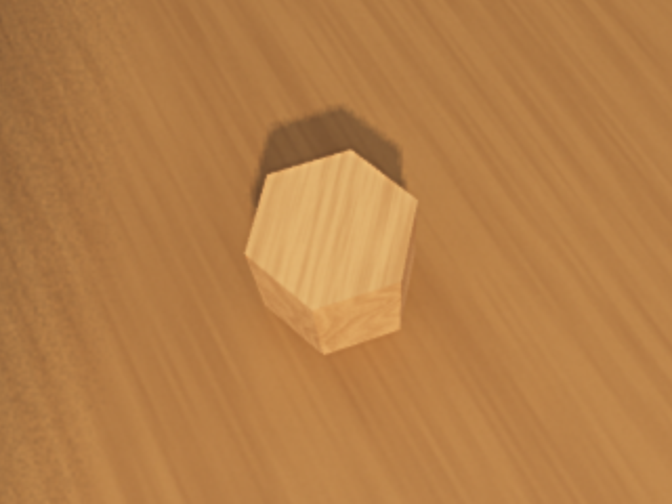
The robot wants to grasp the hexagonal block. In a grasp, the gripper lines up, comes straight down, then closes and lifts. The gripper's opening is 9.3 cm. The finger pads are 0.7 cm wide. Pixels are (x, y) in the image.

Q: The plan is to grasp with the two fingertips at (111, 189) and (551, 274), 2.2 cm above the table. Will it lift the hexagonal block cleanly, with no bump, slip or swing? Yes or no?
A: Yes
